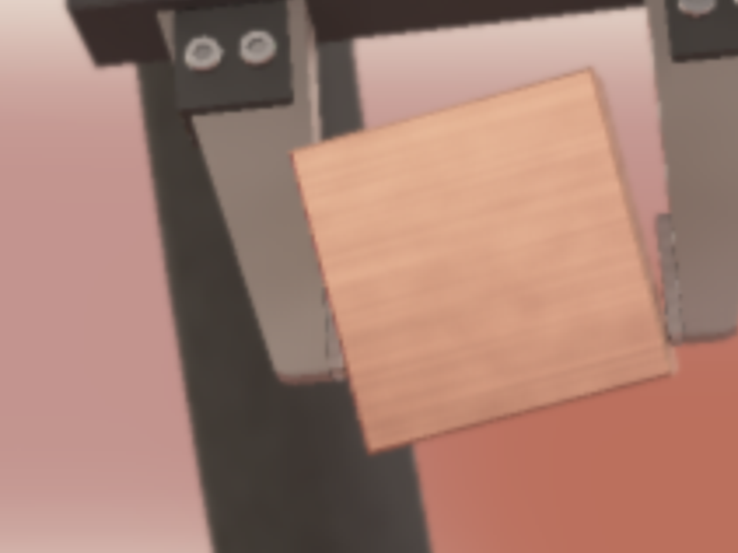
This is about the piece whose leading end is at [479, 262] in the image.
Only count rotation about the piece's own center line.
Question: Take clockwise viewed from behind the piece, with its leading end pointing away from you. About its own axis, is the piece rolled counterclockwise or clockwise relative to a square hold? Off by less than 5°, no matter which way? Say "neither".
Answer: clockwise
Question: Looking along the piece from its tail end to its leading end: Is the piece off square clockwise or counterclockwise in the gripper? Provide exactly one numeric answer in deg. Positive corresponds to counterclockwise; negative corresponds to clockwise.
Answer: -9
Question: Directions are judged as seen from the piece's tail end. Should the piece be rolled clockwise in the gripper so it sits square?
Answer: no
